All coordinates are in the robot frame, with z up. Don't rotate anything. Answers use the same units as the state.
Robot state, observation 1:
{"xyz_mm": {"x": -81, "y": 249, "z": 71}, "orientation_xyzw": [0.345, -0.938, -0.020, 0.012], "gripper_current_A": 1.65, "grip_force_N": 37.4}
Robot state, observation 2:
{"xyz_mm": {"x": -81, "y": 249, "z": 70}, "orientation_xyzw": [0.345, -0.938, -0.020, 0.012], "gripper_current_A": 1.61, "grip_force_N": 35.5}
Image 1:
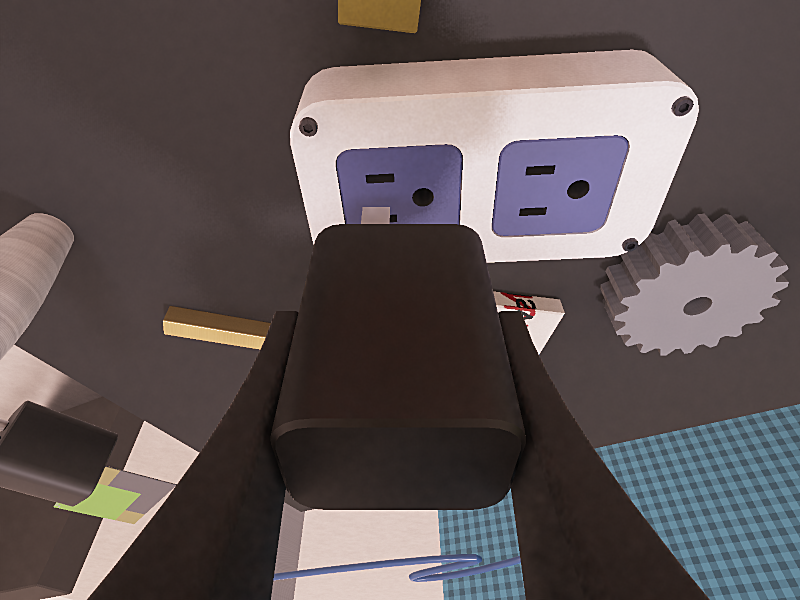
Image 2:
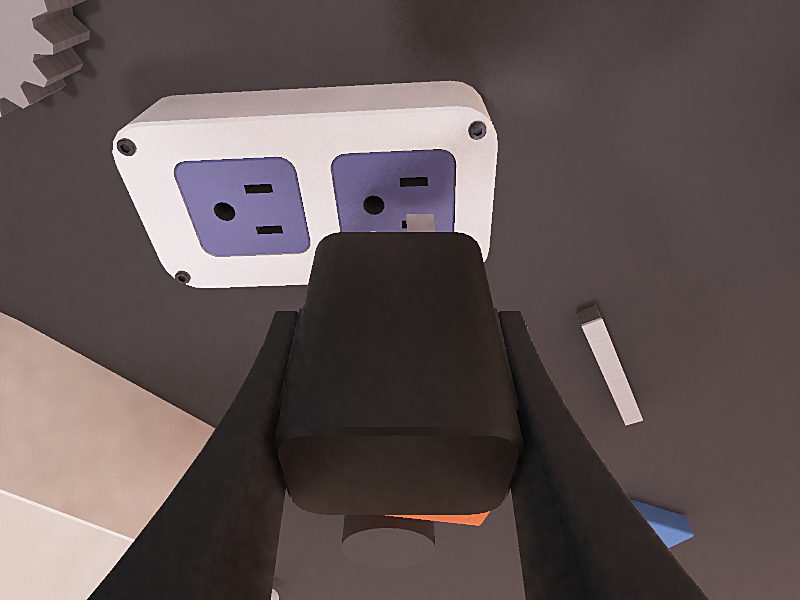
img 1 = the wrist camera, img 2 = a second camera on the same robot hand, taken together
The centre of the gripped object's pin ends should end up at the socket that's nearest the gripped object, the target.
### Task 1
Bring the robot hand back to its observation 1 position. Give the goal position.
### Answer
{"x": -81, "y": 249, "z": 71}
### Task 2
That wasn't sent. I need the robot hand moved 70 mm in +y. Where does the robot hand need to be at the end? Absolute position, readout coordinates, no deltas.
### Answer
{"x": -81, "y": 319, "z": 70}
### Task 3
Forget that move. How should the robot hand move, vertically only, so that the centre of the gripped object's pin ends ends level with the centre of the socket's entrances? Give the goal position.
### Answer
{"x": -81, "y": 249, "z": 55}
